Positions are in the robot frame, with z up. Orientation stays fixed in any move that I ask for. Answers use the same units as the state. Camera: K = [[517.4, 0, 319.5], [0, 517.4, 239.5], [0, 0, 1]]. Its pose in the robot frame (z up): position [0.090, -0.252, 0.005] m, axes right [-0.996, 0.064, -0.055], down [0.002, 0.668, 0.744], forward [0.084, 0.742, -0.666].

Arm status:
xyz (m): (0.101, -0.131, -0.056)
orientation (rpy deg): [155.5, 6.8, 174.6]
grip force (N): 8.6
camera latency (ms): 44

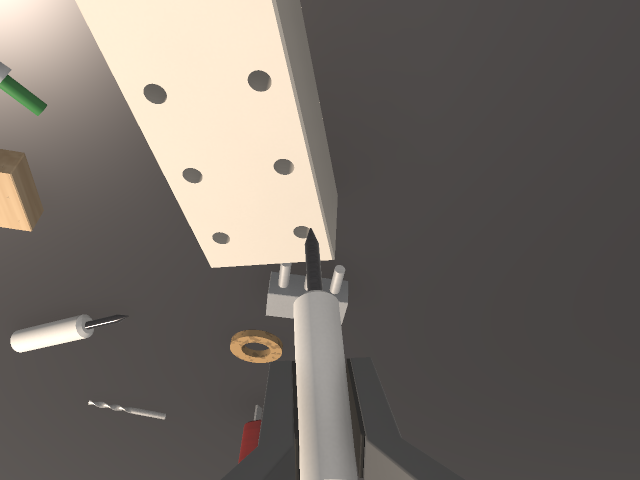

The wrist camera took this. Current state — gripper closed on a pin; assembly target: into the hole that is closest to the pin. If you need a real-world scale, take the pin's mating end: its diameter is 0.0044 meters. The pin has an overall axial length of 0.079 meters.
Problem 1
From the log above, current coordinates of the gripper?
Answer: (0.101, -0.131, -0.056)

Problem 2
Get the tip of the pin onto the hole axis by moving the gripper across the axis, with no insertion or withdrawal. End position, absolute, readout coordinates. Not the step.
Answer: (0.105, -0.124, -0.056)

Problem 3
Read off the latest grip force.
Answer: 8.6 N
